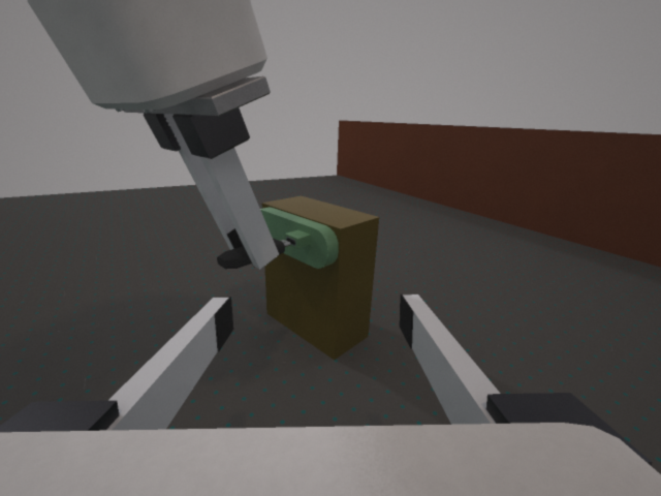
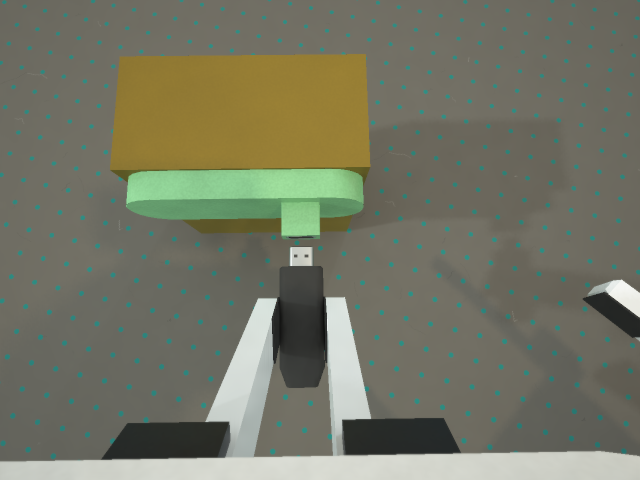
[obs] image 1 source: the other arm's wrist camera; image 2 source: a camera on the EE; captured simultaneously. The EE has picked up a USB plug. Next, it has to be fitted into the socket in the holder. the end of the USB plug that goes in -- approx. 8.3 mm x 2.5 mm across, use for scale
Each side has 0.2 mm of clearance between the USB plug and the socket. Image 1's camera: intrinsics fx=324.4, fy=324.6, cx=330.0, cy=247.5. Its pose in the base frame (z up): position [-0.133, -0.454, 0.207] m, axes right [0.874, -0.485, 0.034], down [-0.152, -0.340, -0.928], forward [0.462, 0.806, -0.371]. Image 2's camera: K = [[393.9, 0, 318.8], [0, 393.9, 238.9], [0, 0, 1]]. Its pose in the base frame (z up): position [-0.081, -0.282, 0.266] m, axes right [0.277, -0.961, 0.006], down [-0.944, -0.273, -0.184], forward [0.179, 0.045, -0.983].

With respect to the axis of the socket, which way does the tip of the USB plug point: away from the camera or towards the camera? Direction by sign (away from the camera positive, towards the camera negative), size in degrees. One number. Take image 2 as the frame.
-0.6
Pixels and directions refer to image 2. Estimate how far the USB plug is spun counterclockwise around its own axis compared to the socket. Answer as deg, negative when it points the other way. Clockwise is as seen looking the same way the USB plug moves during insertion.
0.2
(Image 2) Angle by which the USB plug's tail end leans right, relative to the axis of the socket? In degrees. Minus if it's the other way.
0.1
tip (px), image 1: (286, 242)
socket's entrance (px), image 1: (290, 241)
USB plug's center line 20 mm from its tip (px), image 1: (260, 250)
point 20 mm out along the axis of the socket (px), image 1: (265, 248)
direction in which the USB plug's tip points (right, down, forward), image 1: [0.69, -0.25, 0.67]
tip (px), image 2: (301, 246)
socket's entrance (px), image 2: (301, 237)
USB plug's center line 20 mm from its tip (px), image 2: (301, 305)
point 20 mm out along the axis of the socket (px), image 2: (301, 295)
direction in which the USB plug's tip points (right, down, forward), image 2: [-0.02, -0.98, 0.17]
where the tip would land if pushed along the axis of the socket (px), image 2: (301, 237)
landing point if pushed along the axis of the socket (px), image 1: (290, 241)
